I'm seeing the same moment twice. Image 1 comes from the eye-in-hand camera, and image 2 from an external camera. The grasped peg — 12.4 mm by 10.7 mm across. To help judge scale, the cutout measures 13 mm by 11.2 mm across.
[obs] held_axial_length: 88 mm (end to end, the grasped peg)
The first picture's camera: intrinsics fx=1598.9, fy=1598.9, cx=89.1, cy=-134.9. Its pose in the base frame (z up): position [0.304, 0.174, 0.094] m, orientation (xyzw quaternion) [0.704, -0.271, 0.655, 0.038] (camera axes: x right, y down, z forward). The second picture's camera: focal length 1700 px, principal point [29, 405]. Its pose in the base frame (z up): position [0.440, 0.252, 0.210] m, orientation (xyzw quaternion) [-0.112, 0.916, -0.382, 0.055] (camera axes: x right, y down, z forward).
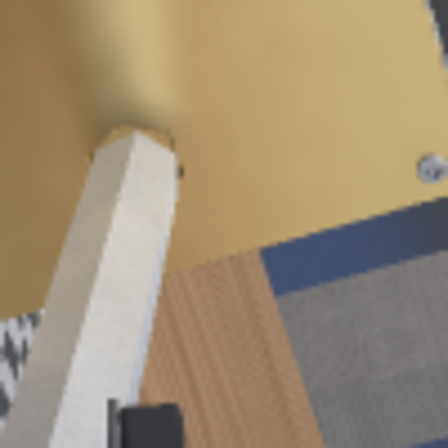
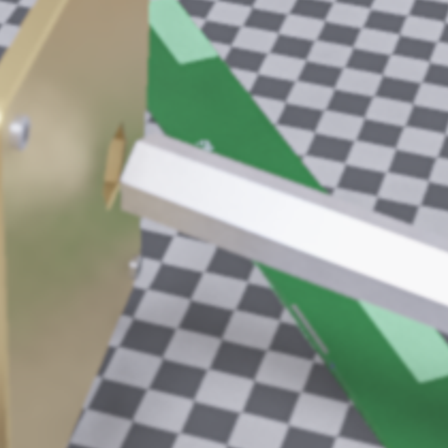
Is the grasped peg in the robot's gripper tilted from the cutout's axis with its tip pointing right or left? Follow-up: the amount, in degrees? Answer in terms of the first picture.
Right, 6°

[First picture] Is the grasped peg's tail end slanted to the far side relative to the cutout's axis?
No

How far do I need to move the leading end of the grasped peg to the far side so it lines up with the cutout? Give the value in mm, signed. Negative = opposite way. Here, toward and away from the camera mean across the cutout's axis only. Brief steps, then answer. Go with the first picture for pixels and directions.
The first picture: tip at [136, 174], cutout at [134, 165]
The second picture: tip at [138, 171], cutout at [115, 165]
Let g be the gap along the axis, d the offset away from the first picture's camera, and s the offset to the right in the first picture
s ≈ 0.2 mm
In the first picture it looks 1.2 mm out along the axis: 0.55 g + 0.84 d = 1.2
In the second picture it looks 3.5 mm out along the axis: 0.98 g + 0.19 d - 0.07 s = 3.5
Solving: g = 3.8 mm, d = -1.1 mm
So: 1.1

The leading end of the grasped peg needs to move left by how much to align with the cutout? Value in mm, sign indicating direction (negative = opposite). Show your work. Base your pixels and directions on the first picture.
Tip at [136, 174], cutout at [134, 165]
Gap along the axis ≈ 3.8 mm
Pushed straight in, it lands at [136, 158]
Its miss has a component of 1.4 px right
Scale that way ≈ 7.46 px/mm
Offset = 1.4 / 7.46 = 0.2 mm
So: 0.2

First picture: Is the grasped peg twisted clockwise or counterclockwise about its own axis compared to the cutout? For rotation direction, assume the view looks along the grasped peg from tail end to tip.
Clockwise

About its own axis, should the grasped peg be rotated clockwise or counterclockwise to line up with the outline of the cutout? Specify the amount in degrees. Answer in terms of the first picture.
Counterclockwise, 20°
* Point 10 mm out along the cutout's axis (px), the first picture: [135, 209]
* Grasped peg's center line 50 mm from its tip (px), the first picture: [86, 367]
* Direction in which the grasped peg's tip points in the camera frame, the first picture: [0.13, -0.20, 0.97]
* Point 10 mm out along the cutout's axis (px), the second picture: [180, 177]
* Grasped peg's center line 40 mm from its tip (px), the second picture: [391, 265]
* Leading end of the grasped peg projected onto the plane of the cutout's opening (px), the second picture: [113, 166]
